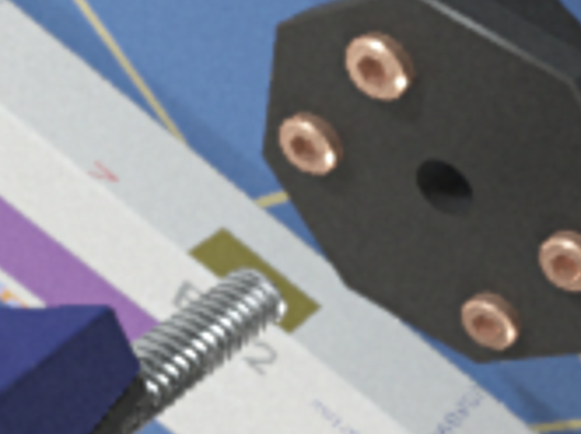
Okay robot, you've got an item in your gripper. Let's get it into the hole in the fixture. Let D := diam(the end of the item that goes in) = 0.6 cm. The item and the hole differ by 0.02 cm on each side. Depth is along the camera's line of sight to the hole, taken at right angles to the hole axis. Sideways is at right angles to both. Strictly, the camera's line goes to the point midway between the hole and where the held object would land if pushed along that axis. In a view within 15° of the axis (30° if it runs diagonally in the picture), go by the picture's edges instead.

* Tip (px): [258, 294]
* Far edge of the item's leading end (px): [244, 306]
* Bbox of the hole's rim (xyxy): [415, 159, 473, 215]
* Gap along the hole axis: 14 mm
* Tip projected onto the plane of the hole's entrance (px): [364, 210]
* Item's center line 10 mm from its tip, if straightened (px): [167, 366]
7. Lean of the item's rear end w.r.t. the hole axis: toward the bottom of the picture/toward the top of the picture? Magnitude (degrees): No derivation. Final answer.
Up, 1°
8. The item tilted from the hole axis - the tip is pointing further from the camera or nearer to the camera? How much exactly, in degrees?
Further, 1°
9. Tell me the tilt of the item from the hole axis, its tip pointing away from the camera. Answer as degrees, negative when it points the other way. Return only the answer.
1
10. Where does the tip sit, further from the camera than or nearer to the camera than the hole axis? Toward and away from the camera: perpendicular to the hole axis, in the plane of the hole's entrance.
Further
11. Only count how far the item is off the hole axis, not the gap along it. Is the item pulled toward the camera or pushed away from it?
pushed
